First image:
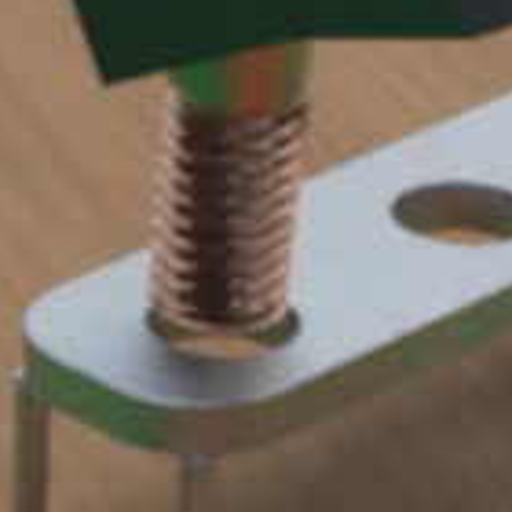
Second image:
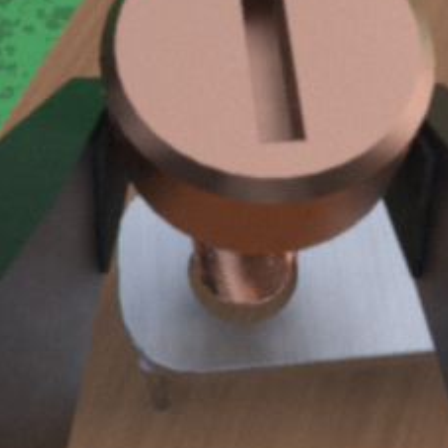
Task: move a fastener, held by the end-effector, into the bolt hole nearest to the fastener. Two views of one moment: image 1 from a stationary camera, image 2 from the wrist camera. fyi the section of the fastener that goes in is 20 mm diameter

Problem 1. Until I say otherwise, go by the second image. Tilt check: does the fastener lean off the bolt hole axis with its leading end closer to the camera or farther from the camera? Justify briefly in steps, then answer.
If it were straight, the fastener would be seen about 23° from end-on
It's seen about 19° from end-on
Its top leans 23 - 19 = 4° closer to the camera, so its leading end points farther from the camera
Answer: Farther
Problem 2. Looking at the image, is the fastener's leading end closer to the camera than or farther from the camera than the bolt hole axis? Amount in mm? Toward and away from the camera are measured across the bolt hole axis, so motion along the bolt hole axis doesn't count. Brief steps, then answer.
The second image: leading end at [244, 257], bolt hole at [243, 269]
The first image: leading end at [216, 302], bolt hole at [223, 320]
Let g be the gap along the axis, d the offset away from the second image's camera, and s the offset to the right in the second image
s ≈ 0.0 mm
In the second image it looks 2.3 mm out along the axis: 0.38 g + 0.93 d = 2.3
In the first image it looks 2.4 mm out along the axis: 0.89 g + 0.36 d + 0.27 s = 2.4
Solving: g = 2.0 mm, d = 1.6 mm
Answer: 1.6 mm farther
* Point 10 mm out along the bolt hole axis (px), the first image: [226, 254]
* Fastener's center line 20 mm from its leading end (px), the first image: [229, 173]
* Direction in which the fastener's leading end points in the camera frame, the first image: [-0.08, 0.91, 0.42]
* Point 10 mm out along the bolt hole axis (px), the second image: [244, 249]
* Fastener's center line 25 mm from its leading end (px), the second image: [249, 209]
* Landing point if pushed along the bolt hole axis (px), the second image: [243, 261]
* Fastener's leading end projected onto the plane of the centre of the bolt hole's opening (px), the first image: [216, 316]
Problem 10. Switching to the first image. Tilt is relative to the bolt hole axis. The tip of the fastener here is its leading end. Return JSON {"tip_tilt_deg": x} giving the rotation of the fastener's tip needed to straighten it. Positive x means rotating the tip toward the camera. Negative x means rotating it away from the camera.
{"tip_tilt_deg": 3}
